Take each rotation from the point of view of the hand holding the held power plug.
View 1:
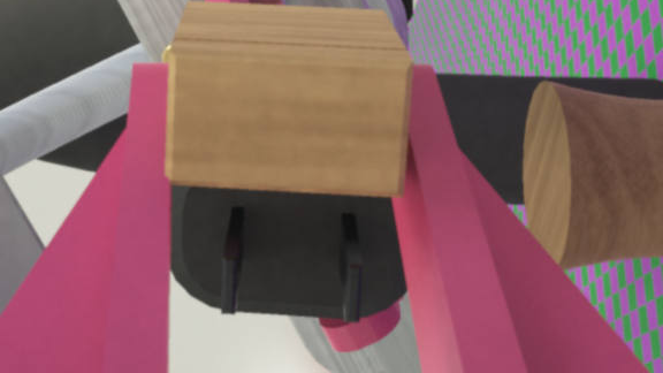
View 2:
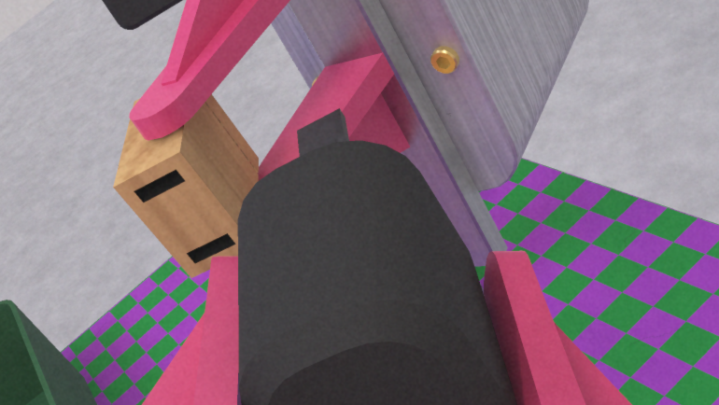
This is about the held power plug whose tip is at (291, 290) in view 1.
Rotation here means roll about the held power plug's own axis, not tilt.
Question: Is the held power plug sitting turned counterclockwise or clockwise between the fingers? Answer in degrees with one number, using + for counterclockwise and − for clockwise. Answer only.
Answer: 30
